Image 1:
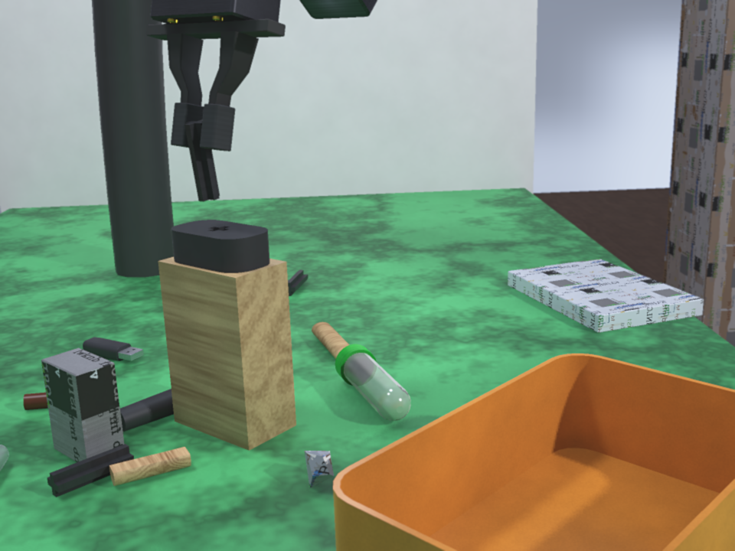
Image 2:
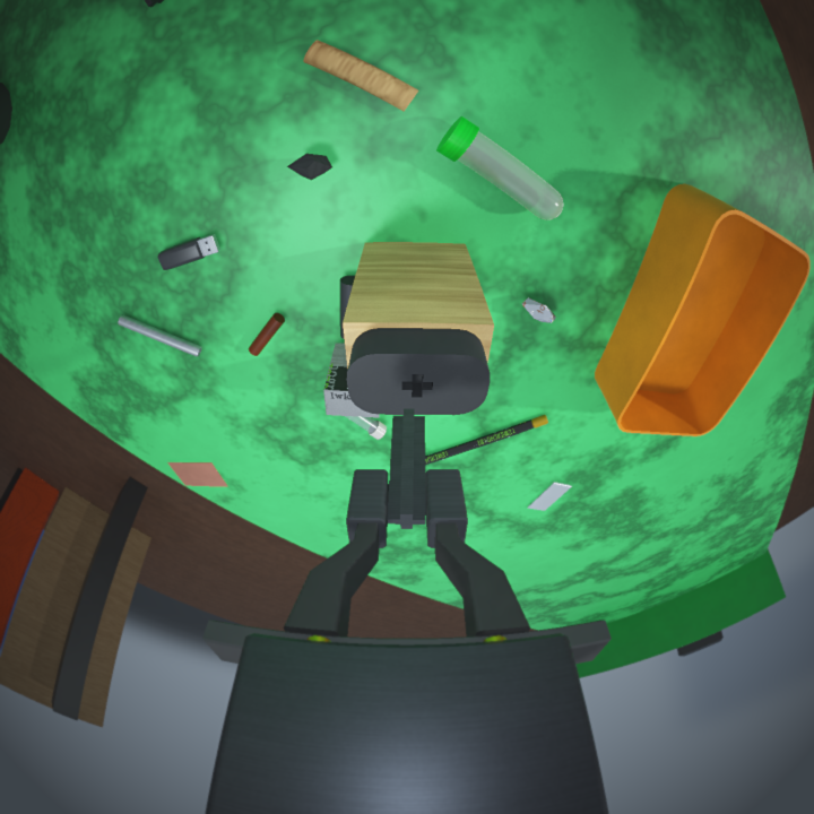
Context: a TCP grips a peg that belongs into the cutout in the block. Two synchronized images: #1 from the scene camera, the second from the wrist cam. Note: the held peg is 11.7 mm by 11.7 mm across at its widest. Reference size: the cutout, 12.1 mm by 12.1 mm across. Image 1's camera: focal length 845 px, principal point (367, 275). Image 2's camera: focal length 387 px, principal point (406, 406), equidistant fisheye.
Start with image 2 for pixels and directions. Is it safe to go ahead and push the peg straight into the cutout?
Not yet. Tilt the peg's rear end 6 deg nearer to the camera, pivoting on its tip. Shift the peg 3.4 mm to the right and 1.7 mm nearer to the camera. Then guide it straight in.
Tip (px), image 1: (209, 198)
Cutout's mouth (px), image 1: (218, 228)
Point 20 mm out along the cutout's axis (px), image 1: (215, 191)
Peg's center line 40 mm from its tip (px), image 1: (195, 123)
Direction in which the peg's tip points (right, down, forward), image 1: [0.11, 0.93, 0.34]
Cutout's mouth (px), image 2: (417, 386)
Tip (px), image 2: (408, 419)
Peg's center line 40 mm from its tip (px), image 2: (406, 520)
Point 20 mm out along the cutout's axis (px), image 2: (418, 422)
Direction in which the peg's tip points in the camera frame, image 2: [0.02, -0.77, 0.64]
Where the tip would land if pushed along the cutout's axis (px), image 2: (408, 389)
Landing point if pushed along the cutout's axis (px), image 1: (211, 228)

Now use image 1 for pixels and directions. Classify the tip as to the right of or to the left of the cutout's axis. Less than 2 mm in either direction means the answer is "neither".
Left

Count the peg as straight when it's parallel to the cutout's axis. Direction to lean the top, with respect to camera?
Away from the camera.
